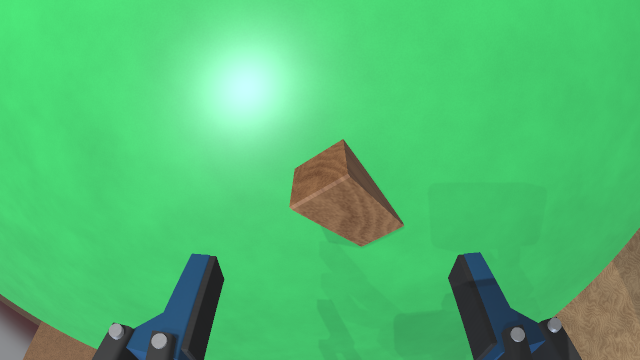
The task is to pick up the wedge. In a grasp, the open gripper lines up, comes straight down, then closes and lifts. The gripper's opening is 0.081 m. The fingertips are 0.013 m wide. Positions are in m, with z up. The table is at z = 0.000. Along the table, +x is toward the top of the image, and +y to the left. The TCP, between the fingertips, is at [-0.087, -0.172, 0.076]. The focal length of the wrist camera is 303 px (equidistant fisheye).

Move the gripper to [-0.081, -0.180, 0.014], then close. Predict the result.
It slips out as the fingers close.

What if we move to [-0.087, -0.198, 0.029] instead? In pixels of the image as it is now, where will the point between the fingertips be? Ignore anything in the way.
[391, 190]

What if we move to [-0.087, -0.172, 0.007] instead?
[333, 164]

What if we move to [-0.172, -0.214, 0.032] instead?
[395, 299]

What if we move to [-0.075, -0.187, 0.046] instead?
[375, 192]
